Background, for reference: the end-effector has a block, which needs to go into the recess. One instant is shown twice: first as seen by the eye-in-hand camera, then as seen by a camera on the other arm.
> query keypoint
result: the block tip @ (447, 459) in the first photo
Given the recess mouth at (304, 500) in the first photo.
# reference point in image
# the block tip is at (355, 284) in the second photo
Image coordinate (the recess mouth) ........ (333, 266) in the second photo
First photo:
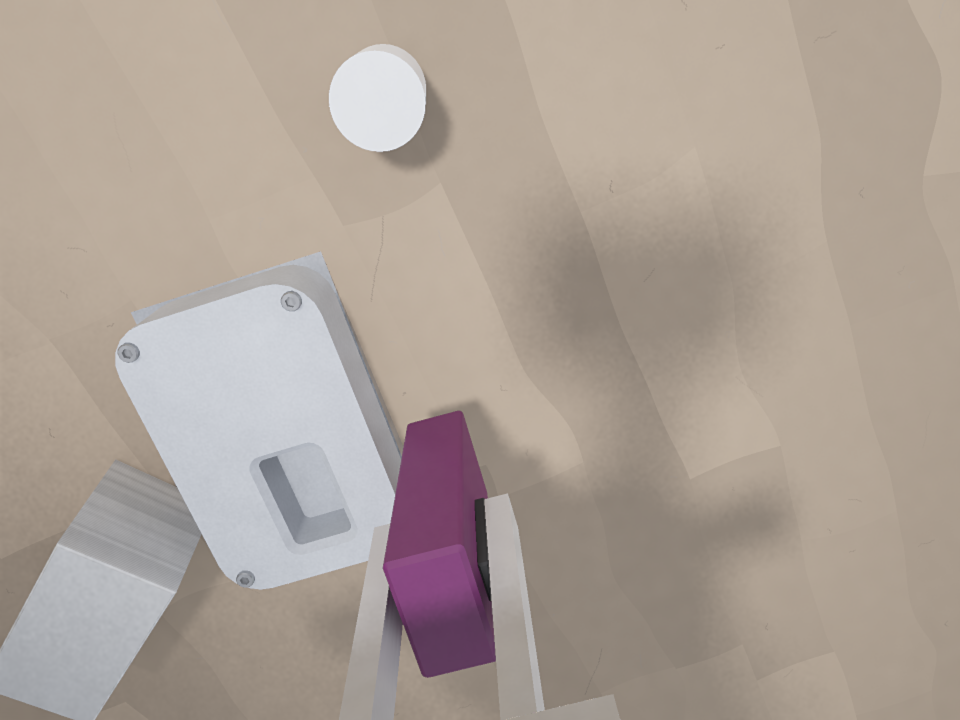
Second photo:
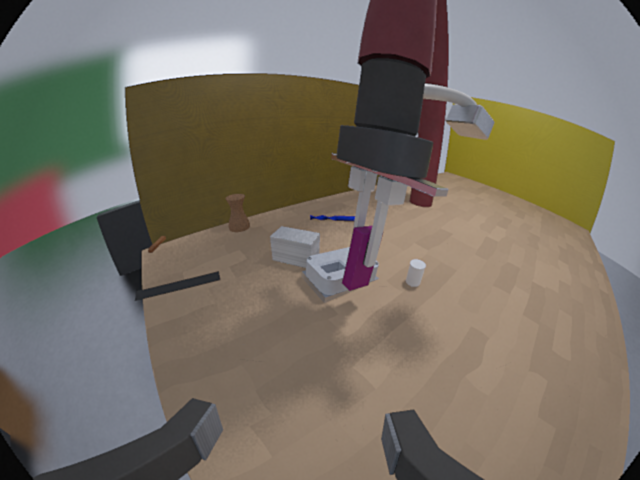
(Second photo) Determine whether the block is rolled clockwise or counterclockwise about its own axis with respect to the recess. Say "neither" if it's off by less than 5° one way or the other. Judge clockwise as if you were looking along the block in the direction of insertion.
neither
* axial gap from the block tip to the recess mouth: 0.7 mm
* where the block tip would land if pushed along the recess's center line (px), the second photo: (354, 285)
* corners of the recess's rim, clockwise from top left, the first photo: (254, 465), (314, 447), (352, 533), (295, 550)
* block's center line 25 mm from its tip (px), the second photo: (360, 264)
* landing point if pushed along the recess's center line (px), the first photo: (447, 458)
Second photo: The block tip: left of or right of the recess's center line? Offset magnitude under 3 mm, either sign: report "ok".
right
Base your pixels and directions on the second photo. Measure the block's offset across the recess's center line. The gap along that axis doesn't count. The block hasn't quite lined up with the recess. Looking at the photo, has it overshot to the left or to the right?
It has overshot to the right.
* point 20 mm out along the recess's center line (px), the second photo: (335, 251)
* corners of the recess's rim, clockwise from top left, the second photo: (319, 264), (339, 260), (347, 267), (327, 272)
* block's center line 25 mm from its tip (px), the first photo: (446, 507)
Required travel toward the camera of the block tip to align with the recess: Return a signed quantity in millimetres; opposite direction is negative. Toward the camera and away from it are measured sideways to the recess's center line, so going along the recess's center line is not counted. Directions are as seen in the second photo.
-30.0
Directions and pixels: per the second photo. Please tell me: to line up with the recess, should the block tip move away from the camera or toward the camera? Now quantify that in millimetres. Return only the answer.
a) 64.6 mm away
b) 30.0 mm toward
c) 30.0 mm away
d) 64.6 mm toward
c
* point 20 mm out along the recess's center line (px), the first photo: (288, 544)
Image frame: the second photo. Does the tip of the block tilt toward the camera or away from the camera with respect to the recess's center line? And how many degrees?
1° toward
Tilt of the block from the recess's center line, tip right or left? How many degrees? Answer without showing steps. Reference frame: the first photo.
1° right
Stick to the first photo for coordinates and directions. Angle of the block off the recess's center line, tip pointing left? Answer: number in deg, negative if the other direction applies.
-1
